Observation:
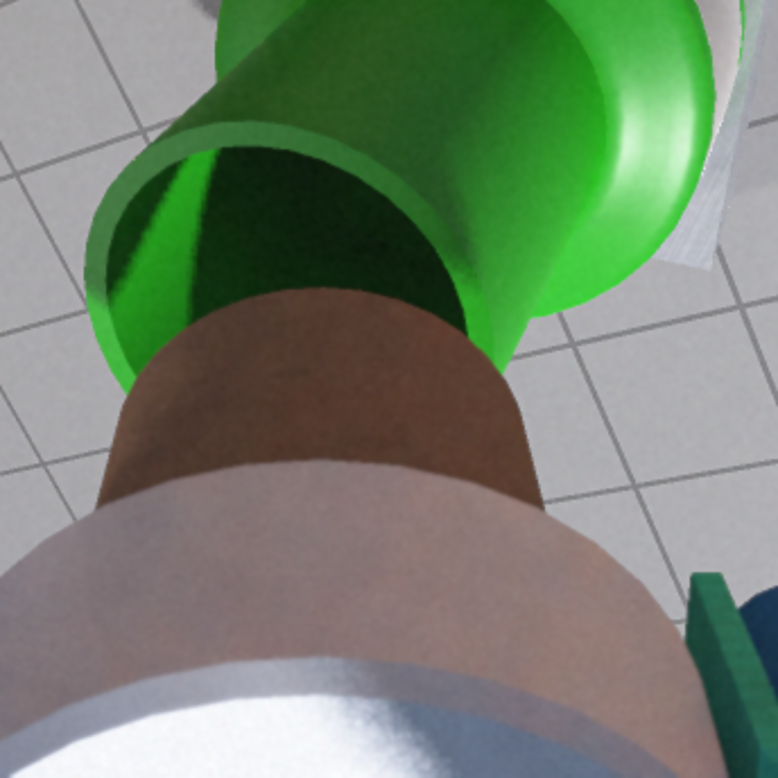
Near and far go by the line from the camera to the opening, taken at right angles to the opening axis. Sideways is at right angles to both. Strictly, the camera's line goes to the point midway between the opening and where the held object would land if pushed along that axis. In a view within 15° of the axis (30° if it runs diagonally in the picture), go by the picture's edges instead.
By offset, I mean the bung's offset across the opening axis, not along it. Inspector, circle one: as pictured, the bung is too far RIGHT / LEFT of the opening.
Right

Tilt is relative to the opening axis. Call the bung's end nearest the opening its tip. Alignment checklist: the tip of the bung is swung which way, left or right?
left

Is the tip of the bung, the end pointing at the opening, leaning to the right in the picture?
No

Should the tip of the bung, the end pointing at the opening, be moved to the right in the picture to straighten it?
Yes
